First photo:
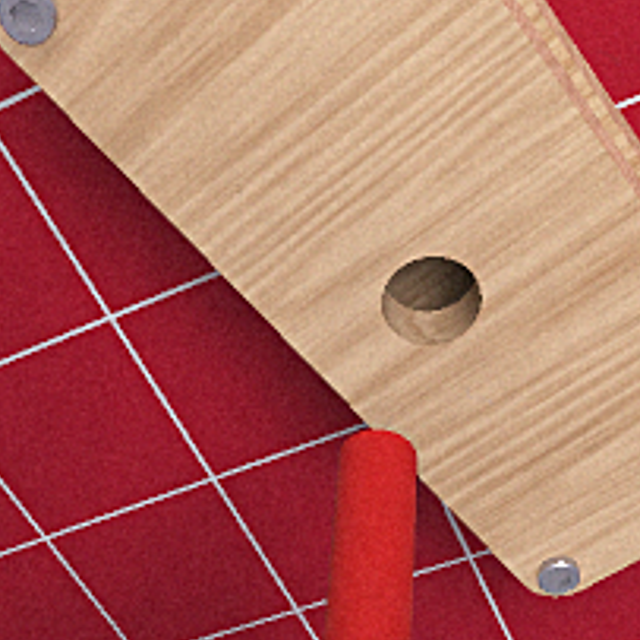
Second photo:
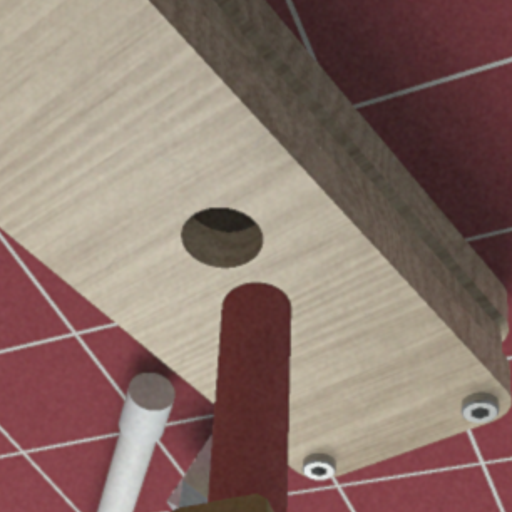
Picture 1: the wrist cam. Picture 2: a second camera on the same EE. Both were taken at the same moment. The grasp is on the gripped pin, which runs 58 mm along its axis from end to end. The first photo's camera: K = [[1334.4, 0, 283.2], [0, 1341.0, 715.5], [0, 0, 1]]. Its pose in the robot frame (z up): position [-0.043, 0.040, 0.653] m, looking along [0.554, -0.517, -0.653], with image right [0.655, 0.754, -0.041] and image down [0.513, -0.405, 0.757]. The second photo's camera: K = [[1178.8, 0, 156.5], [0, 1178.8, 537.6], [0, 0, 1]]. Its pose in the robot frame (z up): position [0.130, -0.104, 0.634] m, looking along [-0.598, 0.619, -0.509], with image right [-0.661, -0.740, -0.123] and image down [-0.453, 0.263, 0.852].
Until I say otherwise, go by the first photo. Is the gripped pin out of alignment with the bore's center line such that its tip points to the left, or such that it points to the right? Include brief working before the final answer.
Tip at (378, 453)
20 mm back along its center line: (370, 576)
If it were straight, that would be at (379, 566)
The difference has a component of 8.8 px to the left
At about 8.88 px/mm, that's 8.8 / 8.88 = 1.0 mm
Its rear end leans asin(1.0 / 20) = 3° that way, so its tip points to the right
Answer: Right

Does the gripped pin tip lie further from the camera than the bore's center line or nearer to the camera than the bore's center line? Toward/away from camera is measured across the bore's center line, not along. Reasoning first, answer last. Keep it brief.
The first photo: tip at (378, 453), bore at (431, 302)
The second photo: tip at (256, 303), bore at (222, 238)
Let g be the gap along the axis, d the offset away from the first photo's camera, and s the offset to the right in the first photo
s ≈ -7.2 mm
In the first photo it looks 17.0 mm out along the axis: 0.53 g + 0.85 d + 0.03 s = 17.0
In the second photo it looks 8.0 mm out along the axis: 0.71 g - 0.7 d + 0.11 s = 8.0
Solving: g = 20.0 mm, d = 7.8 mm
Answer: Further

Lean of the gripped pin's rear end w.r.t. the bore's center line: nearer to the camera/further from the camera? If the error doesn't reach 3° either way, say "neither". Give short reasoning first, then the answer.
Tip at (378, 453)
20 mm back along its center line: (370, 576)
If it were straight, that would be at (379, 566)
The difference has a component of 10.6 px further from the camera
At about 6.54 px/mm, that's 10.6 / 6.54 = 1.6 mm
Its rear end leans asin(1.6 / 20) = 5° that way, so its tip points nearer to the camera
Answer: Further

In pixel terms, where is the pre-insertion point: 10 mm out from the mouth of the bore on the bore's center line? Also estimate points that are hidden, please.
(433, 347)

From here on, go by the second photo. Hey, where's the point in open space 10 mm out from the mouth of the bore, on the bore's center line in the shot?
(215, 287)

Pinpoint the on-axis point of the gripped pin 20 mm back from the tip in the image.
(251, 412)

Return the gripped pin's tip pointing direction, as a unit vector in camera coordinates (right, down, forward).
[0.08, -0.81, 0.58]

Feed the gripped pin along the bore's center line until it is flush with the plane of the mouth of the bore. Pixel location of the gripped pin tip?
(267, 200)

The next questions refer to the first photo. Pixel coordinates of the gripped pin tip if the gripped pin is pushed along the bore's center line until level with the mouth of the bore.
(377, 357)
